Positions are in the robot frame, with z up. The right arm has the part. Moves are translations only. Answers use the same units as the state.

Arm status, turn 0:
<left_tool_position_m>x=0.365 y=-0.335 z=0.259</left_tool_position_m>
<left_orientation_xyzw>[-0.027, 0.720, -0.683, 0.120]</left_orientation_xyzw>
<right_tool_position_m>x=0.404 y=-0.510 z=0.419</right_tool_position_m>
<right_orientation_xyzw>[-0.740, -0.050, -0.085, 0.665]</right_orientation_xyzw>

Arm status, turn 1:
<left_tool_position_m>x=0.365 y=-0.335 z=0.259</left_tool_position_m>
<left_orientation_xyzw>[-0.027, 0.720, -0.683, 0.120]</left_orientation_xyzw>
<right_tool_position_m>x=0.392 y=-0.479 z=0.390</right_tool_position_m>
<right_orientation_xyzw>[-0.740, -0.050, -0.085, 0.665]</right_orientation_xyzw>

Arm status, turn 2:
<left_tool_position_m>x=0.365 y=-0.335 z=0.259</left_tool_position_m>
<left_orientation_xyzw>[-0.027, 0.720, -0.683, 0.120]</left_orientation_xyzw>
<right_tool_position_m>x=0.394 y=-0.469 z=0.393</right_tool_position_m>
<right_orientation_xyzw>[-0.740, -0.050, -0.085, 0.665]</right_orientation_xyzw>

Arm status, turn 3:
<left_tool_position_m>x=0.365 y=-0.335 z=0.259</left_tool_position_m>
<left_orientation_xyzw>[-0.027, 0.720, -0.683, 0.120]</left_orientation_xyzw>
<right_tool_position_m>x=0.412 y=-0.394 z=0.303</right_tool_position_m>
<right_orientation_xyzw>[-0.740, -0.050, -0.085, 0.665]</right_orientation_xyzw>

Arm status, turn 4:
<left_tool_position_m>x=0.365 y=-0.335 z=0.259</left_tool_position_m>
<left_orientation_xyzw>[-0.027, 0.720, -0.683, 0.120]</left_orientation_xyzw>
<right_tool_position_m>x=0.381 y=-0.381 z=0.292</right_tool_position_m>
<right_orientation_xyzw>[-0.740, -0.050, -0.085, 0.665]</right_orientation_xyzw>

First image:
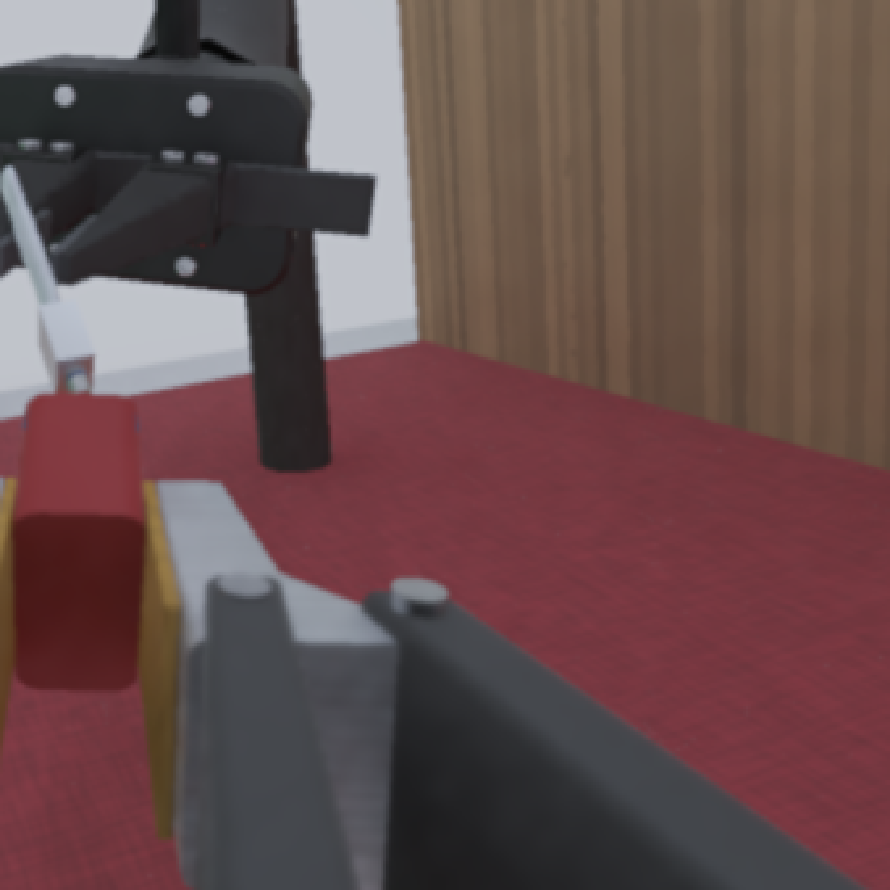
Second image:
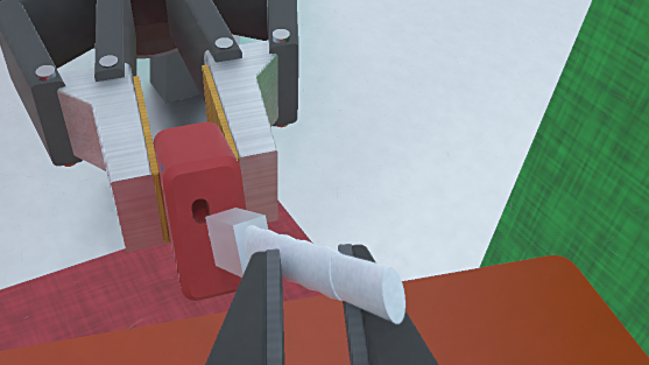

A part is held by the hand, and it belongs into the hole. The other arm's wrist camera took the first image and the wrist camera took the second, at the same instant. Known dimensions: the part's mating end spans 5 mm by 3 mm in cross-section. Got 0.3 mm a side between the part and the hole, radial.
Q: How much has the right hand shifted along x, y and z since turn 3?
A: x=-0.031 y=0.013 z=-0.011

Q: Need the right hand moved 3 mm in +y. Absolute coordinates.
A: x=0.381 y=-0.378 z=0.292
